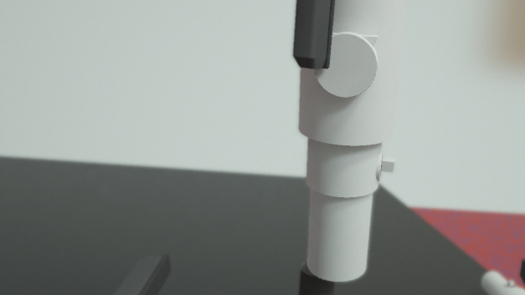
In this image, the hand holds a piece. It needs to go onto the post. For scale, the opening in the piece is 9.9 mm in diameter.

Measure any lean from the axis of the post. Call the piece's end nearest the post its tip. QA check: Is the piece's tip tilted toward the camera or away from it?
The tip is tilted 6° away from the camera.
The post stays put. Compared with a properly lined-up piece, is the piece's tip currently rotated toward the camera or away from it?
The tip is rotated 6° away from the camera.
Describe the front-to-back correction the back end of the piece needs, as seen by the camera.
Leaning away from the camera
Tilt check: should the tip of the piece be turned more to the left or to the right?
left
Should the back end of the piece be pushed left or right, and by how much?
Right, 2°
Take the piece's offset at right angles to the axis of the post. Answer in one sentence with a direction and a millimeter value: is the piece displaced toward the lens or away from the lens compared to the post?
It is displaced 3 mm toward the lens.
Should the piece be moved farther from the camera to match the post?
Yes
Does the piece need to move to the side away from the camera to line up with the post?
Yes
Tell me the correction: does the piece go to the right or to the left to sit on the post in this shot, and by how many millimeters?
To the left, 4 millimeters
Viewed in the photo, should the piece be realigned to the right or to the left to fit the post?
Left
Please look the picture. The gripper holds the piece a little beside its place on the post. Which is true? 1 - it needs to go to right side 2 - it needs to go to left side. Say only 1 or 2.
2
